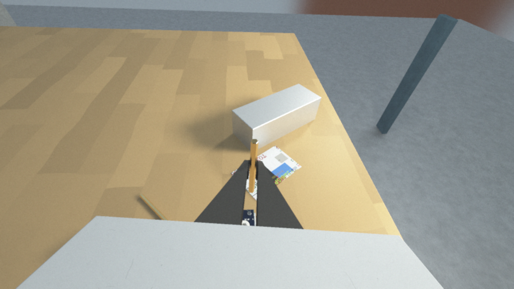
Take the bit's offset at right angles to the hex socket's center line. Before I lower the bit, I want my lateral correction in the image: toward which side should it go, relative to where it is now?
The left.
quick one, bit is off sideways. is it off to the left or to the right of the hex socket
to the right
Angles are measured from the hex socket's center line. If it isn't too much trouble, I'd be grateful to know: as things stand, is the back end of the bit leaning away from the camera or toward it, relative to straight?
Toward
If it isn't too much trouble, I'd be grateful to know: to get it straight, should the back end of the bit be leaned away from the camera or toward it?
Away
